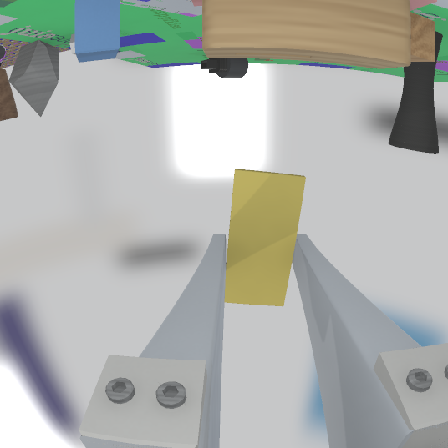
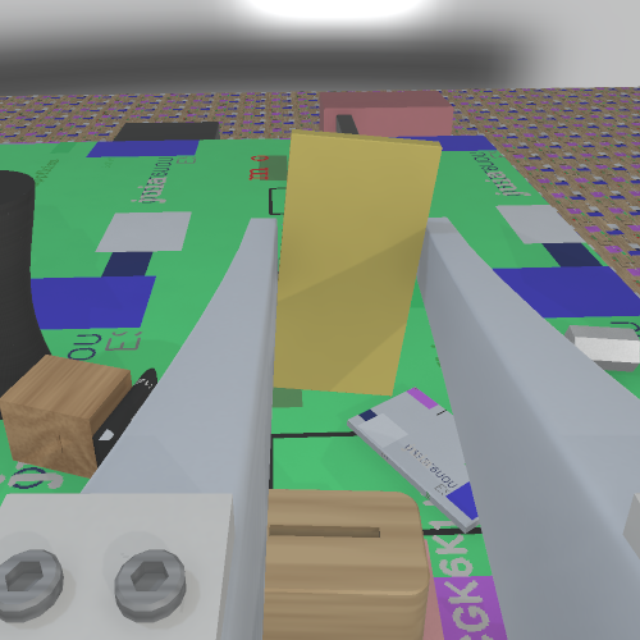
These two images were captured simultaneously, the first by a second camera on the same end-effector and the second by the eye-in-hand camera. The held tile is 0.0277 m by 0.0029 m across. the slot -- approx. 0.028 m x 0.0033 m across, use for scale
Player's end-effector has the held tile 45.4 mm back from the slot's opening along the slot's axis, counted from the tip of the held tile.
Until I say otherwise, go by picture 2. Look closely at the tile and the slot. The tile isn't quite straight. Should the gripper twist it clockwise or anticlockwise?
clockwise
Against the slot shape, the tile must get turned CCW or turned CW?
CW
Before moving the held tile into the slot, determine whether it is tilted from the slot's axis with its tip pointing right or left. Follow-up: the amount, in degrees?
Left, 6°
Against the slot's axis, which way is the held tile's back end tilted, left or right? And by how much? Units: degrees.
Right, 6°
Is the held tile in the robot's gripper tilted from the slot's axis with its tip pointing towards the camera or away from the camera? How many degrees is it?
Away, 2°
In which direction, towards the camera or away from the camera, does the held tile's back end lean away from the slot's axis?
Towards
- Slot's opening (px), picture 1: (273, 54)
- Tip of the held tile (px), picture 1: (270, 172)
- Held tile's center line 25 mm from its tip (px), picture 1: (262, 232)
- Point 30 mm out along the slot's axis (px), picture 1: (273, 133)
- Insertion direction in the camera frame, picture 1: [-0.01, -0.91, -0.43]
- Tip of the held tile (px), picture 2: (330, 387)
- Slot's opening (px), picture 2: (324, 531)
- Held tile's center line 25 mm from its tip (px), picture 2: (343, 294)
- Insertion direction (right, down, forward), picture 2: [0.01, 0.91, 0.43]
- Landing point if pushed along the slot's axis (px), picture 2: (327, 531)
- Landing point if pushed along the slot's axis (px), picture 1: (272, 54)
